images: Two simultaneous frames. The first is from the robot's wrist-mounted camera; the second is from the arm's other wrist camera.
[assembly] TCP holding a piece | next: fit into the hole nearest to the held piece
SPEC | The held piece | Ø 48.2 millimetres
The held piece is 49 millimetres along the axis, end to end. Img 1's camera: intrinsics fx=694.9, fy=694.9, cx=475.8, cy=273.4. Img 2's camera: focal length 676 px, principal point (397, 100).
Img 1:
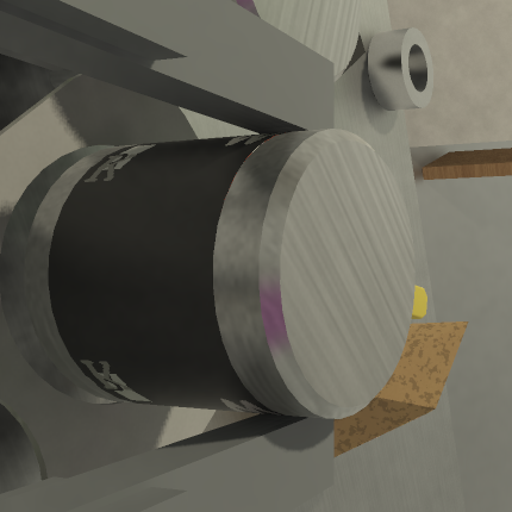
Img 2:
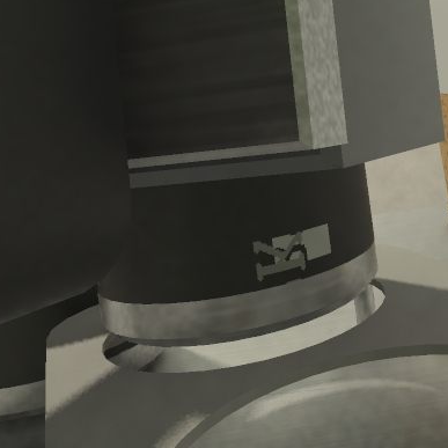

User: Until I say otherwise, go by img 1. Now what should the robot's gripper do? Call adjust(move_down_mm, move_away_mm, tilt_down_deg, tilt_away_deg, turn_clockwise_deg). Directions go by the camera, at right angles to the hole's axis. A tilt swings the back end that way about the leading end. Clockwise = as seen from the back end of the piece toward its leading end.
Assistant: adjust(0.1, 0.0, 0, 0, 0)
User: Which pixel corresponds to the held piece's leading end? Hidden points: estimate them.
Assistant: (136, 273)
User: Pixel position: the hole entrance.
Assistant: (124, 274)
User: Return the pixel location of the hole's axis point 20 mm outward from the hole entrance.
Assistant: (208, 274)
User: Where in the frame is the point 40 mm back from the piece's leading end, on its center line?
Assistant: (315, 273)
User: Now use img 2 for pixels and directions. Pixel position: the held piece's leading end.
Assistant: (247, 296)
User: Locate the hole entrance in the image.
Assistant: (249, 311)
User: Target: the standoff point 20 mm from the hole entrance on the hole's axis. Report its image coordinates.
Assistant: (235, 202)
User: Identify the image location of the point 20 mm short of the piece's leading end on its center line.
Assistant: (232, 187)
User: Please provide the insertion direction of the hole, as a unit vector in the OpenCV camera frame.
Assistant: [0.13, 0.99, 0.03]
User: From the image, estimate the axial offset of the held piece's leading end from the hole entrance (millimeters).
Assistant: 2.8 mm
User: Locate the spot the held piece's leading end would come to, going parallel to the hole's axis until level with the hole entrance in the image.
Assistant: (249, 311)
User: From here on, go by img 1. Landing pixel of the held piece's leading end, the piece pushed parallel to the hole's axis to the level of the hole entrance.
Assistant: (125, 273)
